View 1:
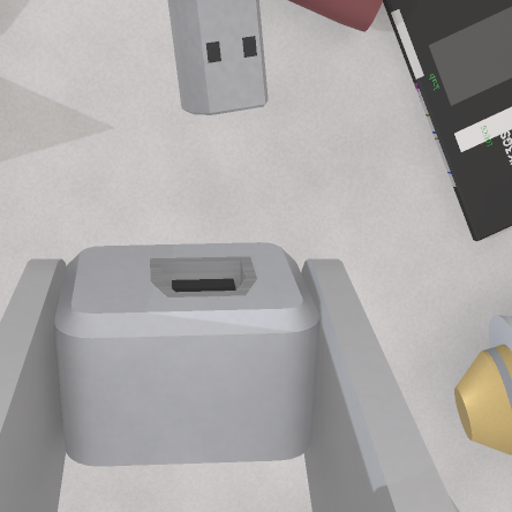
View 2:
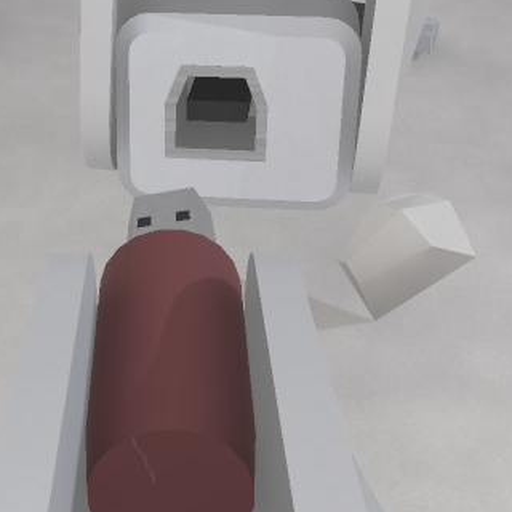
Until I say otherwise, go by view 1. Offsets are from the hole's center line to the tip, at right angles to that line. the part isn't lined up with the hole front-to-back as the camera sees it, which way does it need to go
forward, toward the camera
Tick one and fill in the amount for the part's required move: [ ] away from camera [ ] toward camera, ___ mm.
Toward camera, 6.6 mm
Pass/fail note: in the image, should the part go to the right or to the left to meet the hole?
To the left
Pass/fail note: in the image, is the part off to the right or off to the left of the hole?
Off to the right
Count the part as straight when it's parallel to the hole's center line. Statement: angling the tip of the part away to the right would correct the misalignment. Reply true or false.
false
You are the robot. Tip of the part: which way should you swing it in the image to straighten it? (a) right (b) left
b
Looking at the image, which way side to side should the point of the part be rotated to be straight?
Left
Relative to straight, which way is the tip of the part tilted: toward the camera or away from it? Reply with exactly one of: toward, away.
toward
